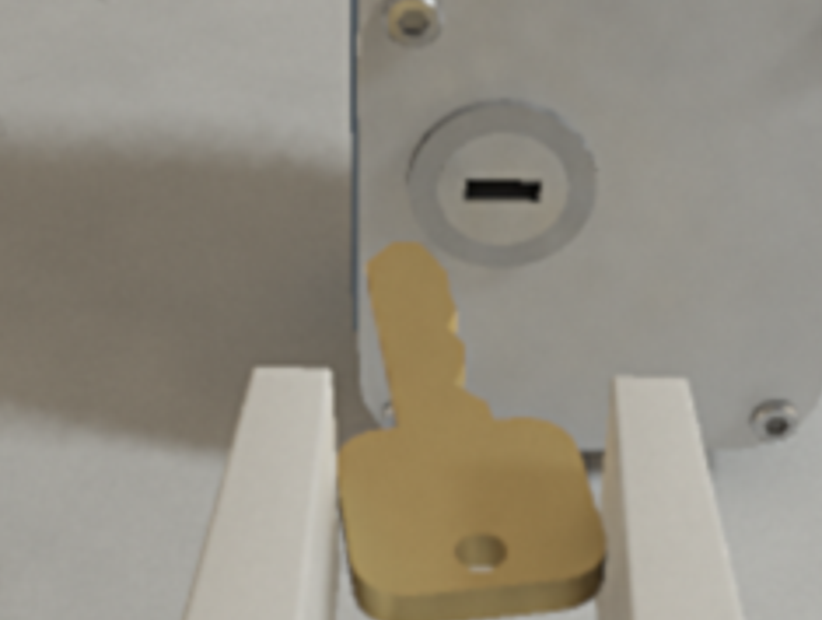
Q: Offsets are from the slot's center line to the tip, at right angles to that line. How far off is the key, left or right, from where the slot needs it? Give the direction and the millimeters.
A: 10.1 mm left
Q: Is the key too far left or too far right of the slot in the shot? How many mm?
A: Left, 10.1 mm
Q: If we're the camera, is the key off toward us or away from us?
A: toward us
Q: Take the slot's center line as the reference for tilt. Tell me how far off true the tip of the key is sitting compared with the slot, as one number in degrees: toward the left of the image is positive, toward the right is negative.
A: 7.0°
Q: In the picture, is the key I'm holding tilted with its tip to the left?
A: Yes
